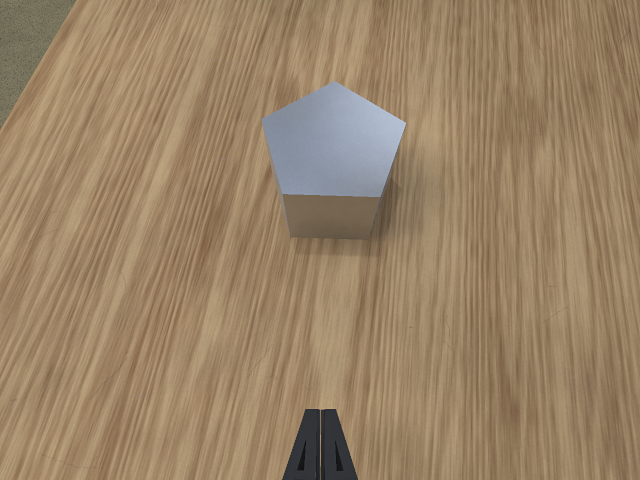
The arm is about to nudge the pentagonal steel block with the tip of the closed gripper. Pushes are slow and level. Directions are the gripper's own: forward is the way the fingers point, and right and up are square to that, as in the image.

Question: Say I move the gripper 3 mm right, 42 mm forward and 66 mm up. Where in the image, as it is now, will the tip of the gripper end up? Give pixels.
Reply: [331, 188]

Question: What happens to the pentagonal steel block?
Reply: It slides along with almost no turn.
